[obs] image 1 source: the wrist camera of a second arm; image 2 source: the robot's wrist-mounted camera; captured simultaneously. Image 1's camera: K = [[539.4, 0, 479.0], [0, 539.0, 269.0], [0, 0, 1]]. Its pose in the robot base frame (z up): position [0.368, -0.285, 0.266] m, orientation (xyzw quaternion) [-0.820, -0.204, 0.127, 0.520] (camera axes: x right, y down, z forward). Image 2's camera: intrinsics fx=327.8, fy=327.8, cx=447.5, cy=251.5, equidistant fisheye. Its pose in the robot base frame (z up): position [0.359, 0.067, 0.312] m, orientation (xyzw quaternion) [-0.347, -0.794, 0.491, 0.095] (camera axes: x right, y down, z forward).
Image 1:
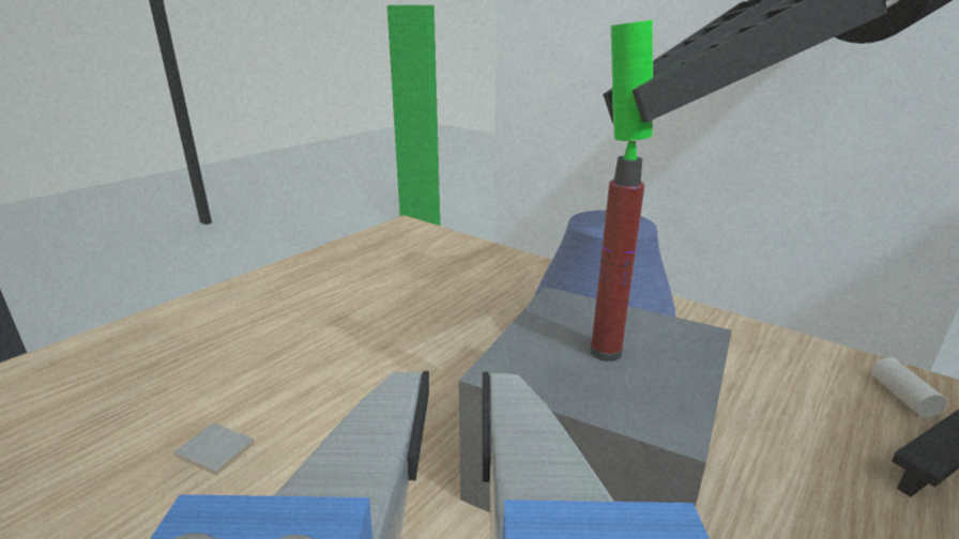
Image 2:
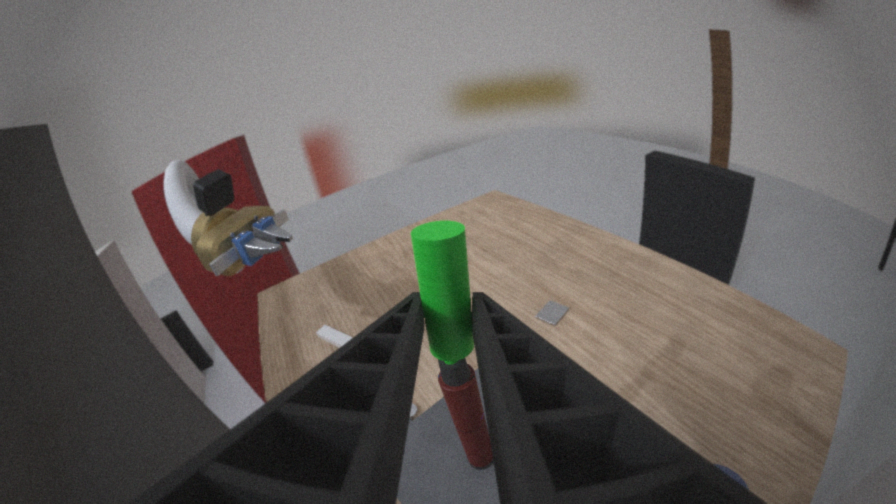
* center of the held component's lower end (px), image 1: x=633, y=137
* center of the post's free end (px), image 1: x=632, y=141
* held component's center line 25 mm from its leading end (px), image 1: x=632, y=83
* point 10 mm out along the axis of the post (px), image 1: x=634, y=120
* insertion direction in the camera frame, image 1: [0.00, 0.90, 0.43]
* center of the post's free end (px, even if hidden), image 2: x=447, y=346
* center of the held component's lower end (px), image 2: x=451, y=346
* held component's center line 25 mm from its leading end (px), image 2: x=445, y=296
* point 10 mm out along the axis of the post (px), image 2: x=443, y=330
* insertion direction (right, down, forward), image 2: [0.19, 0.85, 0.50]
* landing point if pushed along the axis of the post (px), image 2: x=452, y=349
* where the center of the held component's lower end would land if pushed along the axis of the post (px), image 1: x=632, y=140
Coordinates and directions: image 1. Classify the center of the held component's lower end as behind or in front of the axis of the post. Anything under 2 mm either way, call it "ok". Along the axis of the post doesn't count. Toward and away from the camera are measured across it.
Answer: behind
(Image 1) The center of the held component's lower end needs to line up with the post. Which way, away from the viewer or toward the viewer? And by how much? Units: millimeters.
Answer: toward, 2.8 mm
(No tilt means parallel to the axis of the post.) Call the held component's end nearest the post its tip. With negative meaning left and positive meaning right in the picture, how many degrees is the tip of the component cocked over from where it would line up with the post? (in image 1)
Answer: 8°
